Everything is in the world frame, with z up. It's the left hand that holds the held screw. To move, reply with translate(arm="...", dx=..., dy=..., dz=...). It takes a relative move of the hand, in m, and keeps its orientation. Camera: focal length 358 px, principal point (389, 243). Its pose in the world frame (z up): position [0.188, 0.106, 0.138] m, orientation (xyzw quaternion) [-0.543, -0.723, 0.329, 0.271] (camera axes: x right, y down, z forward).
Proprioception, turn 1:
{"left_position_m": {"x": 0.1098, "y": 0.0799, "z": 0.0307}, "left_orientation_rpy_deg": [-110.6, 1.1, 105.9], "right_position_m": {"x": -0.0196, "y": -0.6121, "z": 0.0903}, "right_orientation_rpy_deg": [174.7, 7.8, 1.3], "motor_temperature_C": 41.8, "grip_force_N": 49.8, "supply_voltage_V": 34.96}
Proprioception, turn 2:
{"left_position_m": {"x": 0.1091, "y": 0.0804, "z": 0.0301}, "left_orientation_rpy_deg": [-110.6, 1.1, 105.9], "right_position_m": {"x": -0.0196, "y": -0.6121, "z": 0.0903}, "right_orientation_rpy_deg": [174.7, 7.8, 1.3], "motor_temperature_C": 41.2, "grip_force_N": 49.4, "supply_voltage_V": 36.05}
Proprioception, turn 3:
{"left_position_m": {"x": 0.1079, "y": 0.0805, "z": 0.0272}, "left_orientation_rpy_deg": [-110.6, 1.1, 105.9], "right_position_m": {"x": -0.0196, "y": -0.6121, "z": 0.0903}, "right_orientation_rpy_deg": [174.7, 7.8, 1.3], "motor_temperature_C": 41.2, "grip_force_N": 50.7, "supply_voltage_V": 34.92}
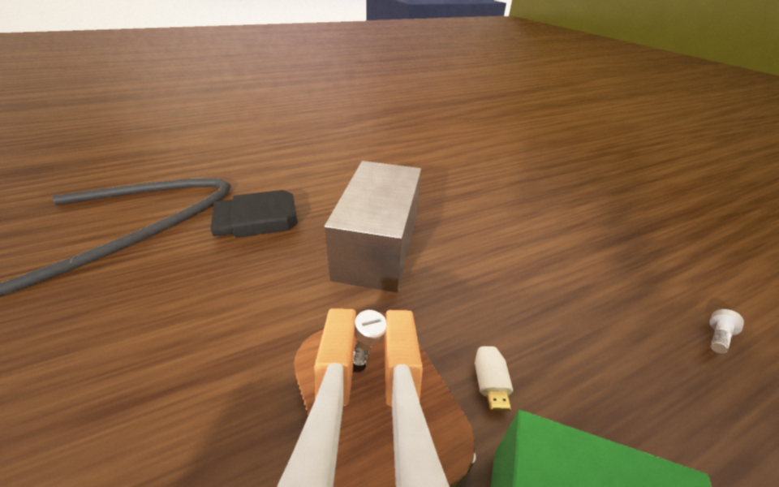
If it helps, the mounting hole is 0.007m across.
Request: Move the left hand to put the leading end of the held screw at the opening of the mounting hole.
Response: translate(arm="left", dx=0.0006, dy=-0.0003, dz=-0.0016)
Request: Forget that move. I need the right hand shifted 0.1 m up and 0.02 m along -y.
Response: translate(arm="right", dx=0.0000, dy=-0.0200, dz=0.1000)
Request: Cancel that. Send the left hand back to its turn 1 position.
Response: translate(arm="left", dx=0.0019, dy=-0.0006, dz=0.0035)
